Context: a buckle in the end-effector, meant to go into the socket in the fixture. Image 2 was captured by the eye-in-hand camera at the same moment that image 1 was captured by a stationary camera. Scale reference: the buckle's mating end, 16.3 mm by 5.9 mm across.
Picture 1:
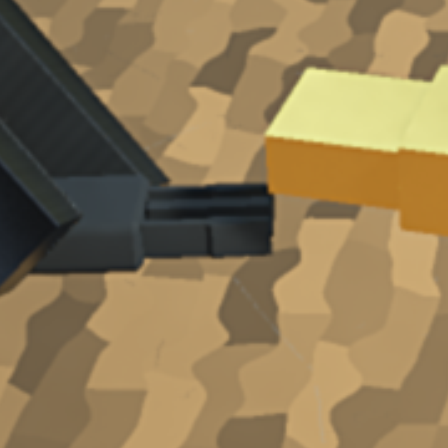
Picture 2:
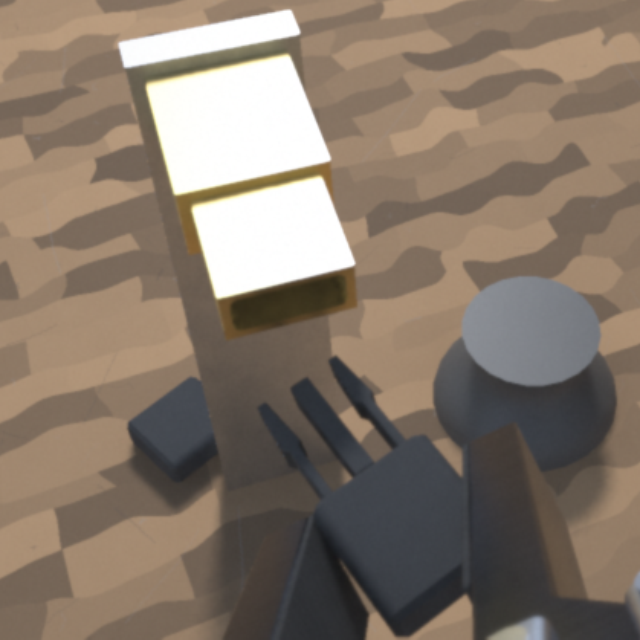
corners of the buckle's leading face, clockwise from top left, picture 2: [256, 407], [336, 354], [343, 373], [265, 426]
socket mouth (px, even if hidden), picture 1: [288, 129]
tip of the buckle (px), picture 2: [301, 390]
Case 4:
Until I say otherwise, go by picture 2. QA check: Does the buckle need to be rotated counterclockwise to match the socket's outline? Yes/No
No
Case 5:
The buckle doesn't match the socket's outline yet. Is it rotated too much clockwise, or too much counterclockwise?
It's rotated too much counterclockwise.
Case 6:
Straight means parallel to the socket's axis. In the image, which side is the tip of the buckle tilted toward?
Left
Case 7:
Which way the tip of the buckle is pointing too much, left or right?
It points too much to the left.
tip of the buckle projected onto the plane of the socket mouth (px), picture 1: [295, 221]
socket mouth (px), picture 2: [289, 302]
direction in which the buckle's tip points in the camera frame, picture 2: [-0.59, -0.60, 0.54]
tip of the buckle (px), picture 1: [272, 218]
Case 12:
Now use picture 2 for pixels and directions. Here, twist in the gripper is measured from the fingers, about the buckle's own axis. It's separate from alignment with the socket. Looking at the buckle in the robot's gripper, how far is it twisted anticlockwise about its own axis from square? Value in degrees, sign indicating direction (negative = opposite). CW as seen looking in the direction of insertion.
-14
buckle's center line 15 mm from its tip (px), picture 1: [176, 221]
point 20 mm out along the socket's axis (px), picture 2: [324, 409]
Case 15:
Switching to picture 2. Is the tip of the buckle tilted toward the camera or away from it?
toward
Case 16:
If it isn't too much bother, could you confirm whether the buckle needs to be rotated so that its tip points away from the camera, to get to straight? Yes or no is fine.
Yes
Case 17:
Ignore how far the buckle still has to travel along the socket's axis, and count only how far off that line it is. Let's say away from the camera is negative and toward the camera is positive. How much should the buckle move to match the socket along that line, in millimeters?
+17 mm
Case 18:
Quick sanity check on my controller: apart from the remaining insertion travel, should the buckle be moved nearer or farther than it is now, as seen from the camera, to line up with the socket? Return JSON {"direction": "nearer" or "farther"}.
{"direction": "nearer"}
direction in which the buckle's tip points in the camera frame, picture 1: [1.00, -0.04, -0.05]
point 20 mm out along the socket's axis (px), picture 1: [164, 113]
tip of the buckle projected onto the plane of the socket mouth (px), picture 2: [295, 372]
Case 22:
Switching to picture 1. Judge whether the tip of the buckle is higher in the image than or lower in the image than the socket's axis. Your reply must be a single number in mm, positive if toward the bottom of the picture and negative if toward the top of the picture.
14
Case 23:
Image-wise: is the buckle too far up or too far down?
Too far down
